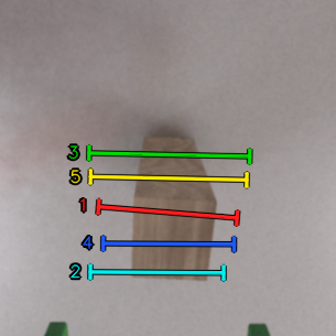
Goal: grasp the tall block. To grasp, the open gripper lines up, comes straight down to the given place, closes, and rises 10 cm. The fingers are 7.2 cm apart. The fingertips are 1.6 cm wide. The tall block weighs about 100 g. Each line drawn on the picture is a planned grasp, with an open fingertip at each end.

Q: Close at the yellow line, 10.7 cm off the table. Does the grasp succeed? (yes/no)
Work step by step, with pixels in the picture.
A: Open fingertips: (90, 176) and (246, 179)
Way in: clear.
The fingers overlap it by 2.1 cm from their tips.
Width at the pads: 3.4 cm
Once gripped, the pads press on it head-on.
Weight: about 100 g
Center of mass: (169, 193), 1.9 cm horizontally from the middle of where it's gripped
The pads can hold that.
Answer: yes
